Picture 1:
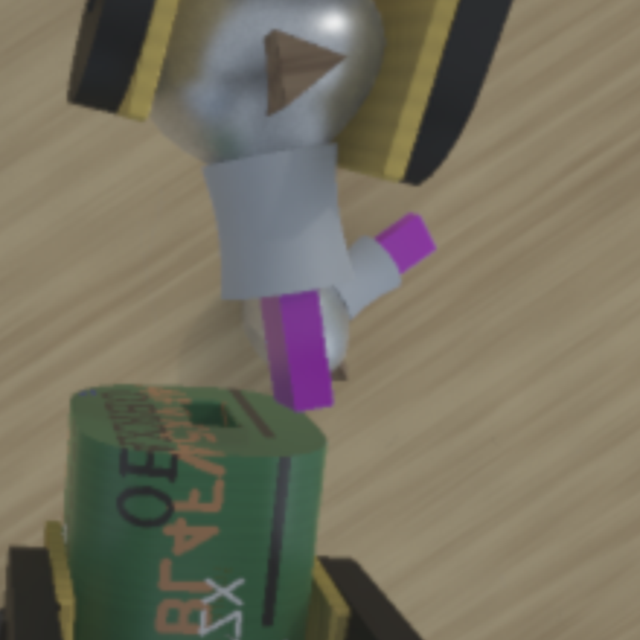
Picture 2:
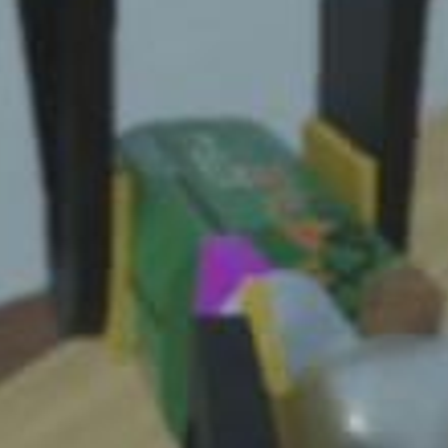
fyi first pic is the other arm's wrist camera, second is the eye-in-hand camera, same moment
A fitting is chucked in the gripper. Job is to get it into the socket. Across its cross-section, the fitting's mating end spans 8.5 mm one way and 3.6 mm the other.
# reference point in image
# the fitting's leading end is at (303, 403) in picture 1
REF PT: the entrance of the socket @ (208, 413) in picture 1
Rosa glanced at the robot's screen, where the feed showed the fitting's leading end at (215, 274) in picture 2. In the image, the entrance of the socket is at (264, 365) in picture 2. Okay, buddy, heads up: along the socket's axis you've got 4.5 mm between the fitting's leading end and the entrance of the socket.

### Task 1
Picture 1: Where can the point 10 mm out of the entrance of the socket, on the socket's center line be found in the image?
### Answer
(217, 319)
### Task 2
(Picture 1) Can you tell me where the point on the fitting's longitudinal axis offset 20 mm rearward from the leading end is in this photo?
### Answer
(273, 193)
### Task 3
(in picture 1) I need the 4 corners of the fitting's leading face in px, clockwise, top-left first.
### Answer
(275, 401), (310, 395), (333, 406), (296, 412)
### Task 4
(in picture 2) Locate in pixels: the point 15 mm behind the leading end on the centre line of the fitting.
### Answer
(291, 357)
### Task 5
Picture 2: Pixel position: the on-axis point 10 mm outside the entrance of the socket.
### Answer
(294, 409)
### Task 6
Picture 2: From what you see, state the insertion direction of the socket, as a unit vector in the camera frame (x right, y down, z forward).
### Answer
[-0.18, -0.27, 0.95]
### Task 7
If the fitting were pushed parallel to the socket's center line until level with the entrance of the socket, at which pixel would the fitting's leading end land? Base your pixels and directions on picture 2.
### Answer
(203, 258)
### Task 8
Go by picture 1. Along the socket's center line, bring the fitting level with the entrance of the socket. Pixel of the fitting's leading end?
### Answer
(298, 448)
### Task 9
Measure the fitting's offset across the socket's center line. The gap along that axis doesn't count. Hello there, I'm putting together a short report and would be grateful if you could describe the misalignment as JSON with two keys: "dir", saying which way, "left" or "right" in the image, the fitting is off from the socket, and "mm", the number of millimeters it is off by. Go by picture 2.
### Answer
{"dir": "left", "mm": 6}
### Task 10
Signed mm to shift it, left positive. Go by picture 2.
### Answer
-6 mm
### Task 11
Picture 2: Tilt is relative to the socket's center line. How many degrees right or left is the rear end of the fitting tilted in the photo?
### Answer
12° right.
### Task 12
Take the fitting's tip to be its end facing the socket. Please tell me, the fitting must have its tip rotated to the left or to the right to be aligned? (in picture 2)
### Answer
To the right.
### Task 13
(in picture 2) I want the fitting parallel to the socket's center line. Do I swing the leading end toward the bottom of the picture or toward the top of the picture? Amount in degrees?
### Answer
8° down
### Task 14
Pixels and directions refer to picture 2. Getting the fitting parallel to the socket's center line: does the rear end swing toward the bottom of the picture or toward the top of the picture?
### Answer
up
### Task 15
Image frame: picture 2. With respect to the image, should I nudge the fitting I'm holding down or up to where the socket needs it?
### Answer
down
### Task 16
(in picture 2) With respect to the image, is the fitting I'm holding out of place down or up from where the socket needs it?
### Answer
up
